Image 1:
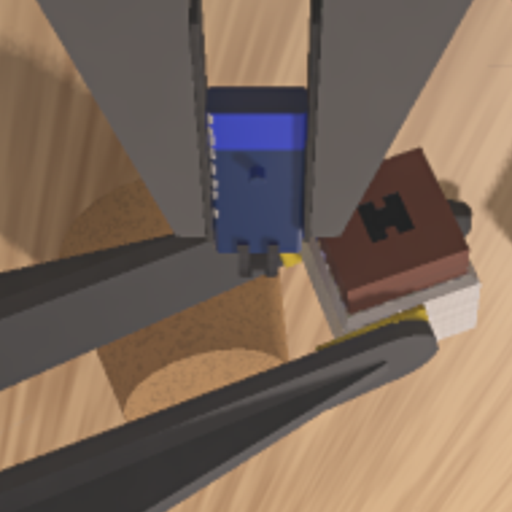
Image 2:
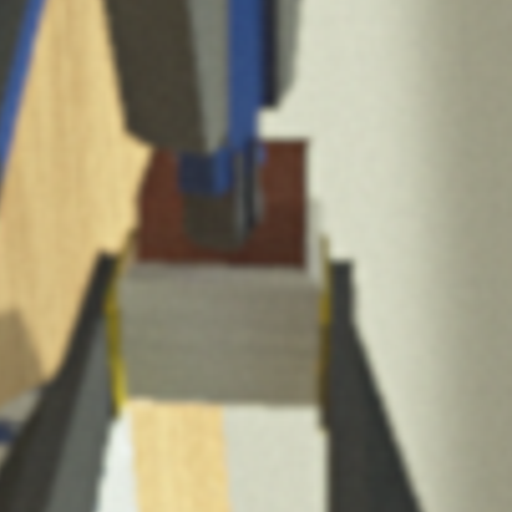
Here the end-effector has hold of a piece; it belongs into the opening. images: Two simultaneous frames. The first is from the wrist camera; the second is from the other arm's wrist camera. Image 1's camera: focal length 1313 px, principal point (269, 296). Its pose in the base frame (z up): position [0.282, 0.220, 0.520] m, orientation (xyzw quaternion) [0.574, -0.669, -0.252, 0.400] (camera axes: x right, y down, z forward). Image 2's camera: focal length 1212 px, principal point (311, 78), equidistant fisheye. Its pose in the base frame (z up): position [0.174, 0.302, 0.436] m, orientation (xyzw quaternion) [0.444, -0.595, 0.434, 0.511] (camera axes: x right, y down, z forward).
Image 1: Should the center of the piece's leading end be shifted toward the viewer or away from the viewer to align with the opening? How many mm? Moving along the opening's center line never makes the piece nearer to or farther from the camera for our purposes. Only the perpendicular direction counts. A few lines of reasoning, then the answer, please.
Image 1: leading end at (258, 265), opening at (385, 217)
Image 2: leading end at (222, 241), opening at (226, 166)
Let g be the gap along the axis, d the offset away from image 1's camera, and s the offset to the right in image 1
s ≈ -18.1 mm
In image 1 it looks -6.2 mm out along the axis: 0.49 g + 0.87 d + 0.09 s = -6.2
In image 2 it looks -7.0 mm out along the axis: 0.92 g + 0.13 d + 0.38 s = -7.0
Solving: g = 0.7 mm, d = -5.6 mm
Answer: Away, 5.6 mm

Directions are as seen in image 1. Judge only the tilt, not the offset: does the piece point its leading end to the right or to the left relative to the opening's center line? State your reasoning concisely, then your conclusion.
Leading end at (258, 265)
30 mm back along its center line: (257, 134)
If it were straight, that would be at (234, 148)
The difference has a component of 23.9 px to the right
At about 8.5 px/mm, that's 23.9 / 8.5 = 2.8 mm
Its back end leans asin(2.8 / 30) = 5° that way, so its leading end points to the left
Answer: Left

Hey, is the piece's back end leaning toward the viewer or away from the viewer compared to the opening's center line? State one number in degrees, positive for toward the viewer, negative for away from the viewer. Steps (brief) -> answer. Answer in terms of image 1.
Leading end at (258, 265)
30 mm back along its center line: (257, 134)
If it were straight, that would be at (234, 148)
The difference has a component of 11.6 px away from the viewer
At about 7.17 px/mm, that's 11.6 / 7.17 = 1.6 mm
Its back end leans asin(1.6 / 30) = 3° that way, so its leading end points toward the viewer
Answer: -3

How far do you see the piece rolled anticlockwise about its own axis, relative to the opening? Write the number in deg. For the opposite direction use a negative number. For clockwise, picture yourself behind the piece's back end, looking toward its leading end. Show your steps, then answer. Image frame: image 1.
Across its leading end, its midline runs from (244, 265) to (273, 265)
Matched to the opening, that would run from (245, 269) to (272, 261)
So it's rolled about 19° clockwise
Answer: -19
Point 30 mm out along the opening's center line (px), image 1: (382, 93)
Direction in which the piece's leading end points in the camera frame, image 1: [0.00, 0.49, 0.87]
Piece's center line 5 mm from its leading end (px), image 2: (221, 190)
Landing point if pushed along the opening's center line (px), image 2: (222, 247)
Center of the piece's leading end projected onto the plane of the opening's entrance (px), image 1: (259, 267)

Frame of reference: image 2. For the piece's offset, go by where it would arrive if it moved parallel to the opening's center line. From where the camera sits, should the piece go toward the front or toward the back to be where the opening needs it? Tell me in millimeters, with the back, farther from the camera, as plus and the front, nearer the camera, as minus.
+19.0 mm

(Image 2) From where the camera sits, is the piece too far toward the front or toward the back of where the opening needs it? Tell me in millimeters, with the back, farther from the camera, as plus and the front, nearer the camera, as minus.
-19.0 mm
